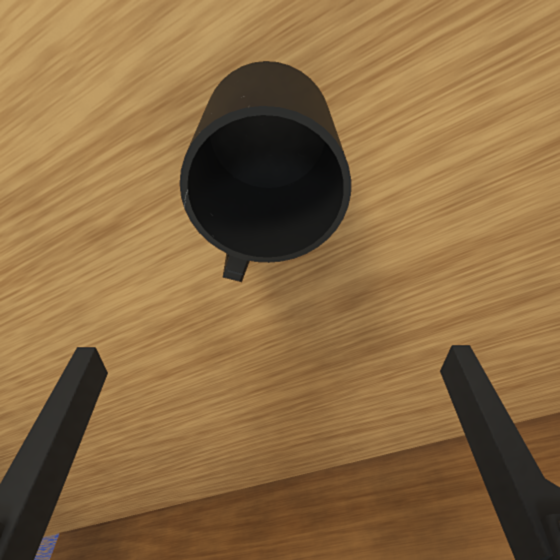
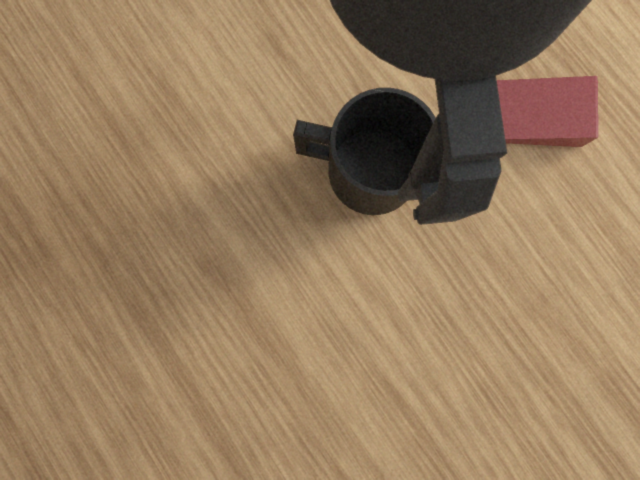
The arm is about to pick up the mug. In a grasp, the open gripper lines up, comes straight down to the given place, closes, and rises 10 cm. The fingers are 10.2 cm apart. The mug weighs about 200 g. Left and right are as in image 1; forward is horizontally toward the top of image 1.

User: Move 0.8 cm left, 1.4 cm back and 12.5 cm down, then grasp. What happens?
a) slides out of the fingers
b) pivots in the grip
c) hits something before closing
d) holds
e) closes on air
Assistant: d

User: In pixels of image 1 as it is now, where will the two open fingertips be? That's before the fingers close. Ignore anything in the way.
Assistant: (169, 197) and (349, 197)

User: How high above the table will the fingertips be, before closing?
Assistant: 4.6 cm
